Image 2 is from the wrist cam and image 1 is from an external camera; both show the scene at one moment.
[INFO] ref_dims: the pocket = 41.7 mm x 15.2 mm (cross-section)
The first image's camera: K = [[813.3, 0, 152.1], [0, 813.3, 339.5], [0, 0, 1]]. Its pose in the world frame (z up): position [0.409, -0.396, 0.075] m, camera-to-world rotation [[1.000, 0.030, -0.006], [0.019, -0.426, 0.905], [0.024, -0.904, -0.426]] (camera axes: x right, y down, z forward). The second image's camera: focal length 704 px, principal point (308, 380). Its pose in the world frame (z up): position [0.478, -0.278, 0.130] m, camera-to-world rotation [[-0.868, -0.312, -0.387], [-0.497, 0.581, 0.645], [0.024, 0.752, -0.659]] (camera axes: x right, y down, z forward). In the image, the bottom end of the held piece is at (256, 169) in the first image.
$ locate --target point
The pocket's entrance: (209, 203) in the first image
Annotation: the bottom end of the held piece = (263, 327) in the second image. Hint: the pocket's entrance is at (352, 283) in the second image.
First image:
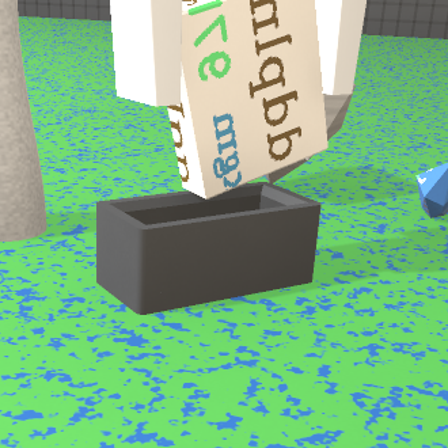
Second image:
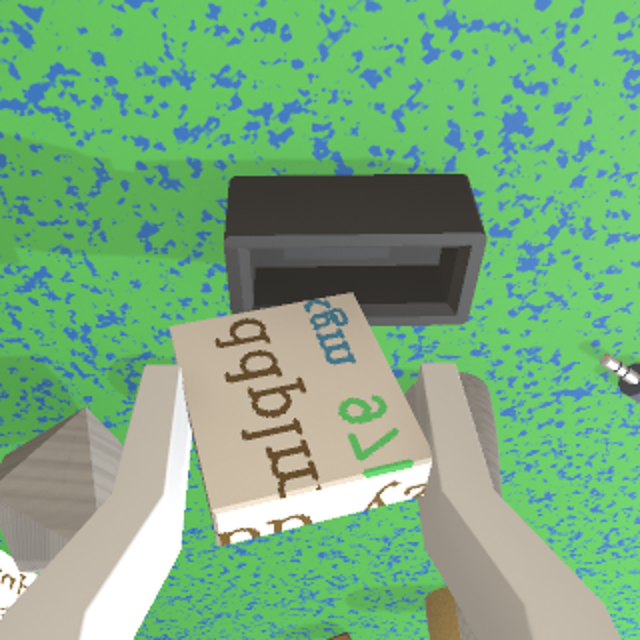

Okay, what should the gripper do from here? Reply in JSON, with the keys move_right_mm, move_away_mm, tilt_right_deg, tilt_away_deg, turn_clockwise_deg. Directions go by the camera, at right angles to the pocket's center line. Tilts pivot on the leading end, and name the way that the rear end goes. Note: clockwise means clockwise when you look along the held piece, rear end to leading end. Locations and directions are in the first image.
{"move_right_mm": -11.0, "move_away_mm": -16.6, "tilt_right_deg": 12, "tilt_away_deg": 9, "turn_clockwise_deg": -1}
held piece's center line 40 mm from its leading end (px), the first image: (233, 9)
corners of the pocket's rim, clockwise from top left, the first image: (119, 204), (261, 187), (297, 201), (149, 221)
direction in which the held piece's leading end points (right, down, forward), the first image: [0.20, 0.83, 0.53]
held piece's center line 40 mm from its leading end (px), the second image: (319, 483)
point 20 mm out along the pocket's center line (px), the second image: (359, 354)
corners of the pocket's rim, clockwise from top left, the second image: (248, 255), (460, 252), (448, 309), (253, 312)
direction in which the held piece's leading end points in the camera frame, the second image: [-0.28, -0.72, 0.64]
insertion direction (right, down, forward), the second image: [-0.02, -0.75, 0.66]
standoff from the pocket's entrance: 5 mm
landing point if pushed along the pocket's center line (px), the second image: (264, 311)
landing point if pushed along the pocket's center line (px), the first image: (254, 188)
